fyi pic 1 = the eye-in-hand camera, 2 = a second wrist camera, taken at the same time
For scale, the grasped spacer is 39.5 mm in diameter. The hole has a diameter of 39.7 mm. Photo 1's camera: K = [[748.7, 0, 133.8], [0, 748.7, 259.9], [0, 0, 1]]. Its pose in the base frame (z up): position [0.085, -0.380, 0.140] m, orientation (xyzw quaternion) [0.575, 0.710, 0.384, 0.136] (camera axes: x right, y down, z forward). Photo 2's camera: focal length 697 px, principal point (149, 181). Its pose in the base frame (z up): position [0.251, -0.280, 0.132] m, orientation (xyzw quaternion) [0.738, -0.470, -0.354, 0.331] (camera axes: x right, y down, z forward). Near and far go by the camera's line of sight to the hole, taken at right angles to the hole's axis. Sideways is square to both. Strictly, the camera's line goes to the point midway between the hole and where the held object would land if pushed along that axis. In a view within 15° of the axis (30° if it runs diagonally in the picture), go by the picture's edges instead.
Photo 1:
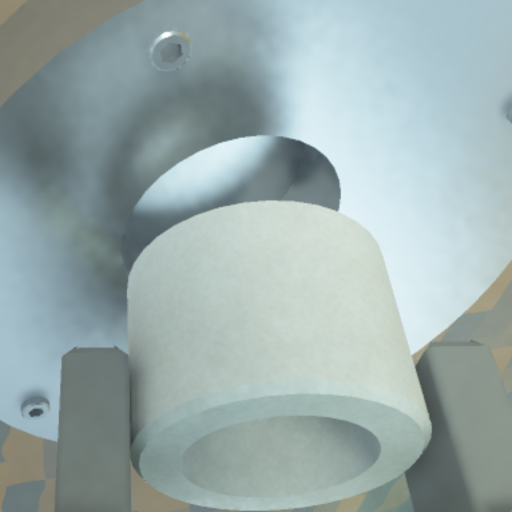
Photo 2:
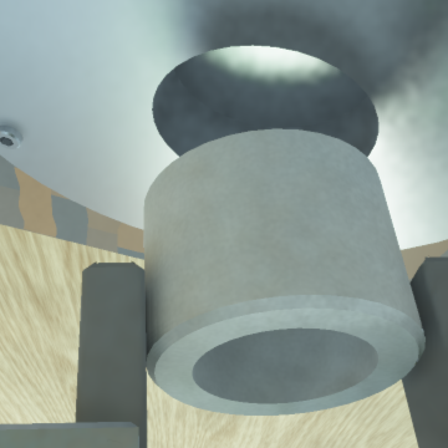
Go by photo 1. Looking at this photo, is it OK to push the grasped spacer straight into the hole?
Not yet. Swing the grasped spacer's tail end 14° to the right, pivoting on its leading end. Move the grasped spacer 1.0 mm to the right and 3.2 mm away from the viewer. Then slide it straight in.
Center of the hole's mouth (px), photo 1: (232, 230)
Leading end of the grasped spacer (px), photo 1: (253, 286)
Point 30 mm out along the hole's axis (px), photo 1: (301, 369)
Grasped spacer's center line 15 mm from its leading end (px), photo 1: (265, 371)
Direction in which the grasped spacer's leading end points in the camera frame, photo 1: [-0.02, -0.79, 0.62]
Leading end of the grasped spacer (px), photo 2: (260, 208)
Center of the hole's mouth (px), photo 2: (261, 126)
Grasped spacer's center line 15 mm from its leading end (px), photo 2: (272, 286)
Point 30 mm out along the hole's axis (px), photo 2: (236, 278)
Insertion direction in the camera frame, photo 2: [0.21, -0.82, 0.53]
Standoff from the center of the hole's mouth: 15.2 mm
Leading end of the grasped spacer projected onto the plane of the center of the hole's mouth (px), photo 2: (271, 137)
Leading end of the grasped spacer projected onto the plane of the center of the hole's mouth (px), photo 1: (221, 221)
